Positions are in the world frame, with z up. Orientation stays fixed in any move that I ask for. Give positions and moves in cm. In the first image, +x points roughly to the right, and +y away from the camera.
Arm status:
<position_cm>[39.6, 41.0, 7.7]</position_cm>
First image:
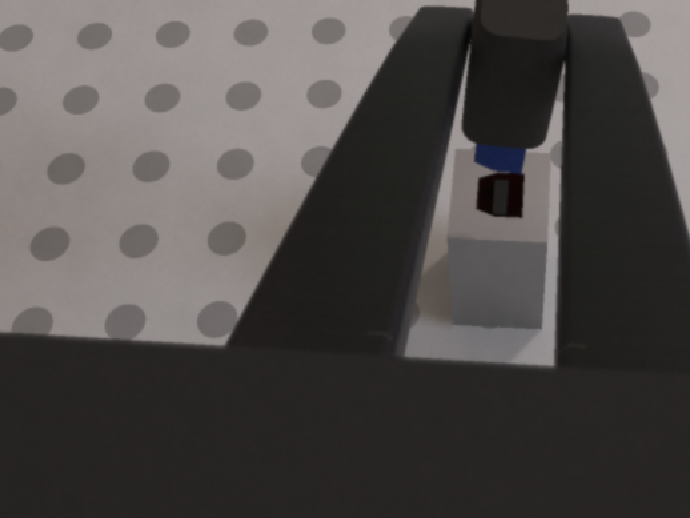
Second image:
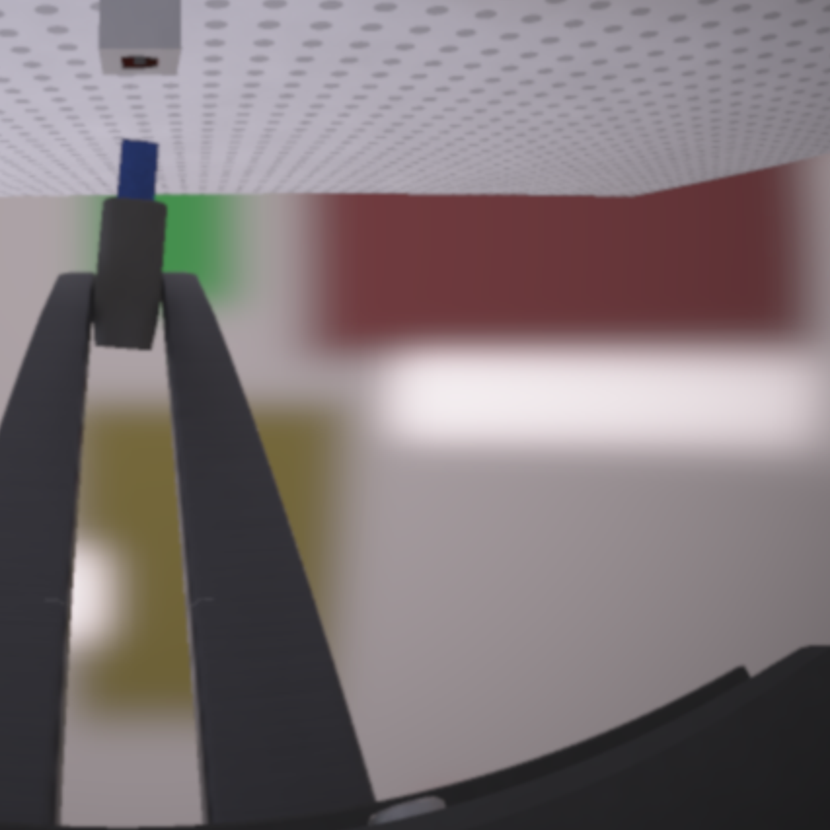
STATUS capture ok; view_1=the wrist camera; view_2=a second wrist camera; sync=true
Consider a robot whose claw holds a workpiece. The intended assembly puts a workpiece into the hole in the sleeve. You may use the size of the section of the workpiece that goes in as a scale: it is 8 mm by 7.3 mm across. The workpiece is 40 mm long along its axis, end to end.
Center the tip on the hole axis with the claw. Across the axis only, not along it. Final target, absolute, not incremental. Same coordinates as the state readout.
[39.6, 41.3, 7.7]
